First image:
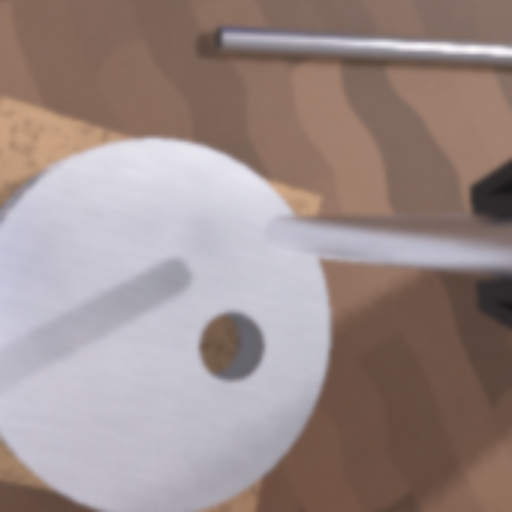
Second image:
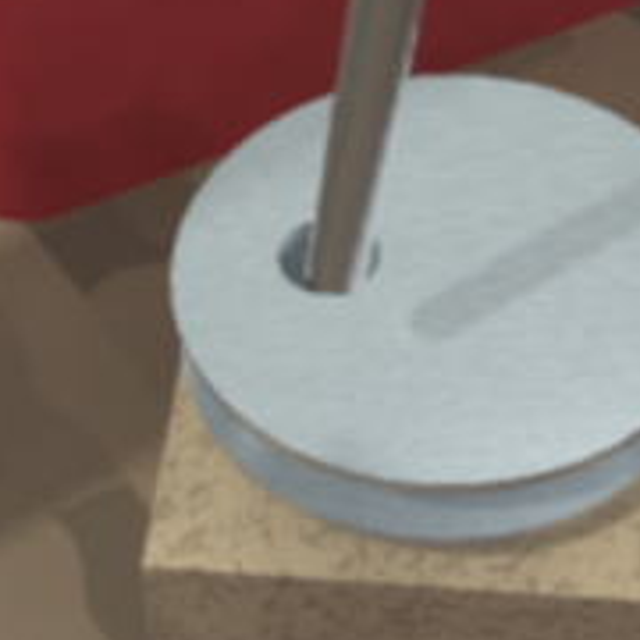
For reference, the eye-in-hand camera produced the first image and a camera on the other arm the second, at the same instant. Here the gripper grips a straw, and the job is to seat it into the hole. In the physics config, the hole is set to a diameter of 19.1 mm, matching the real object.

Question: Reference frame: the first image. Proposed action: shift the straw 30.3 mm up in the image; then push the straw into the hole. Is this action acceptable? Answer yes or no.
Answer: No. That move goes the wrong way. Swing the straw's back end 3 deg up in the image and 9 deg farther from the camera, pivoting on its leading end. Shift the straw 30.3 mm down in the image. Then guide it straight in.
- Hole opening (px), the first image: (232, 346)
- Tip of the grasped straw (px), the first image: (283, 234)
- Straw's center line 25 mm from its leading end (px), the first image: (312, 235)
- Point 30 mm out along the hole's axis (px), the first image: (278, 356)
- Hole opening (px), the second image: (328, 255)
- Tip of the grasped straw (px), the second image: (335, 273)
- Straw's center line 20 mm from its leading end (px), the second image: (354, 174)
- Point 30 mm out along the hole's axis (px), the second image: (324, 129)
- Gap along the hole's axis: 27.5 mm
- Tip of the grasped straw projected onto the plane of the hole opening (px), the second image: (339, 383)
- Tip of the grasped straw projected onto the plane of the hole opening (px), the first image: (240, 235)
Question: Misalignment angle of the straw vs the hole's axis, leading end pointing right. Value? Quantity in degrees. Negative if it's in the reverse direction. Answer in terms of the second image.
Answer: -9
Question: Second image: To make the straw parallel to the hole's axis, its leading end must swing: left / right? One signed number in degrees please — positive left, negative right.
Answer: -9
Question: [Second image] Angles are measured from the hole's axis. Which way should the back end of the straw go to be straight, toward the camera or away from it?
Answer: Toward the camera, by 3°.
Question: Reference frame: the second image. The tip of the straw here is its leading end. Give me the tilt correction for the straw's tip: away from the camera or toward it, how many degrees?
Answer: Away from the camera, 3°
